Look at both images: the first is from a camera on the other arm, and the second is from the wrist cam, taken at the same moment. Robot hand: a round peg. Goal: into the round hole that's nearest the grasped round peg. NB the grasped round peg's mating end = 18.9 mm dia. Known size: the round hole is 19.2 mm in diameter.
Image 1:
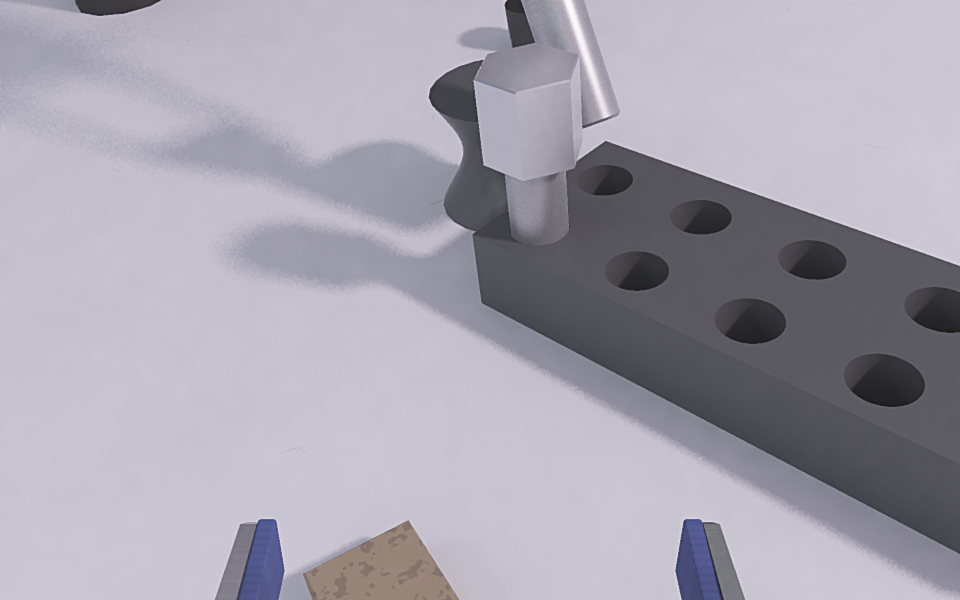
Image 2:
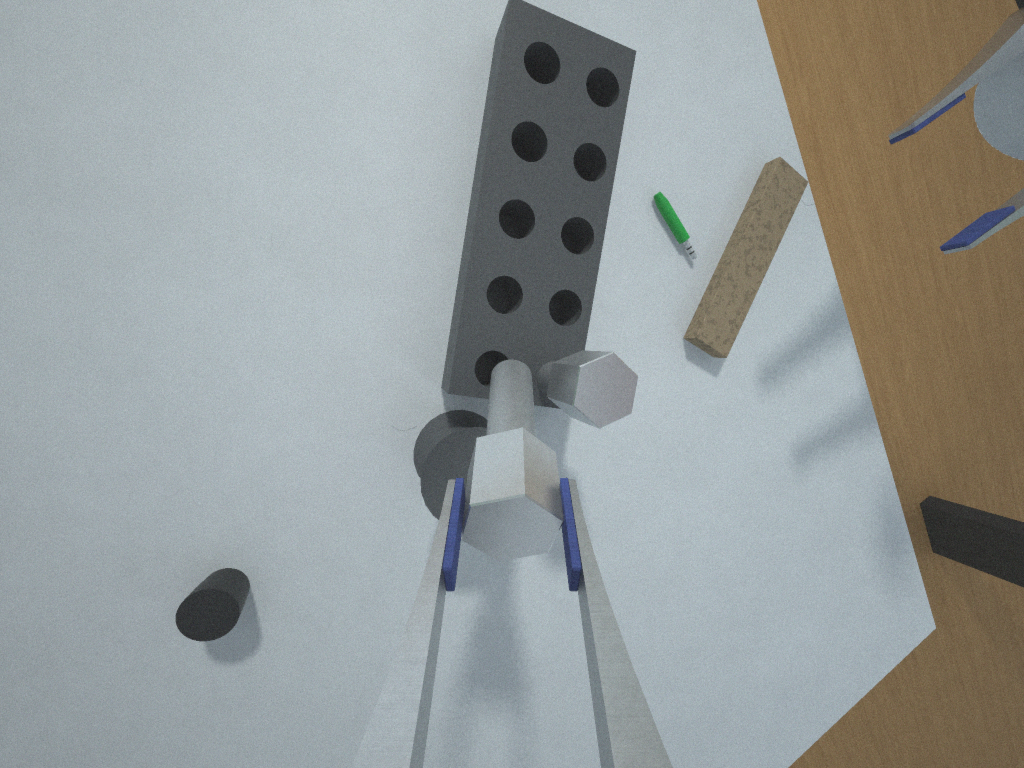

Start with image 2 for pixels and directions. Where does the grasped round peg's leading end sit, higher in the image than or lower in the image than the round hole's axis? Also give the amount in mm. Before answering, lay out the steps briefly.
Tip at (511,376), round hole at (493,369)
Gap along the axis ≈ 22.8 mm
Pushed straight in, it lands at (498,372)
Its miss has a component of 3.4 px toward the bottom of the picture
Scale that way ≈ 1.94 px/mm
Offset = 3.4 / 1.94 = 1.8 mm
Final answer: lower, 1.8 mm
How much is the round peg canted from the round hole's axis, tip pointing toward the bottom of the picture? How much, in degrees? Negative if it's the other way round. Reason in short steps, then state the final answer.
Tip at (511,376)
50 mm back along its center line: (511,450)
If it were straight, that would be at (552,387)
The difference has a component of 64.9 px toward the bottom of the picture
At about 2.78 px/mm, that's 64.9 / 2.78 = 23.3 mm
Its tail end leans asin(23.3 / 50) = 28° that way, so its tip points toward the top of the picture
Final answer: -28
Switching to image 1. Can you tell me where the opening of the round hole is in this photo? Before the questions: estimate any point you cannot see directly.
(604,180)
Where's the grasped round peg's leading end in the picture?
(593,124)
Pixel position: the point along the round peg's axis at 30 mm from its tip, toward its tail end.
(563,34)
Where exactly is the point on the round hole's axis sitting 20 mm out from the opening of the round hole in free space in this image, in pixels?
(603,128)
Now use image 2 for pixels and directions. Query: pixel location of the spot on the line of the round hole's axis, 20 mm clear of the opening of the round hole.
(503,372)
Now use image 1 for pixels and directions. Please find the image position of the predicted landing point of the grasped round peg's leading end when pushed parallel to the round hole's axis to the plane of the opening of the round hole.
(595,183)
